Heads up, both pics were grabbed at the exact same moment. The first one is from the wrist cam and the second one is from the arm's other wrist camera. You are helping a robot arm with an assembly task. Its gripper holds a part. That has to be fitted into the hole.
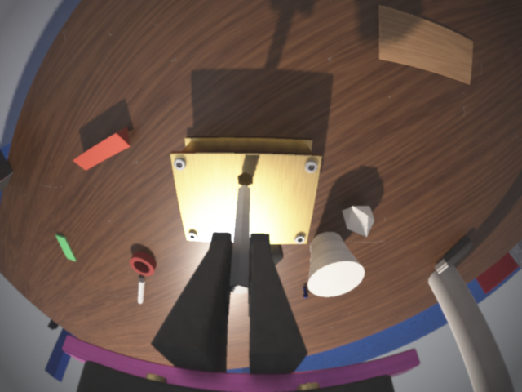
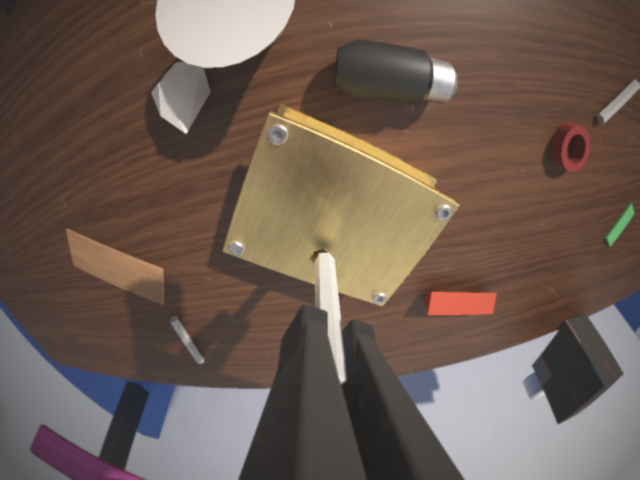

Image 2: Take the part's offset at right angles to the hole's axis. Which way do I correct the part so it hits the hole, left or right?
left
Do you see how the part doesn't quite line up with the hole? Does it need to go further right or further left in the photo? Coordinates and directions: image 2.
It needs to go further left.
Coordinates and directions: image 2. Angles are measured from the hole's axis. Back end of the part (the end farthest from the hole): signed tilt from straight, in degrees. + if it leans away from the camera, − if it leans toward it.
-6°
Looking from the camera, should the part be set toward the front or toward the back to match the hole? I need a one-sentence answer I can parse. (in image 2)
It should be set toward the back.
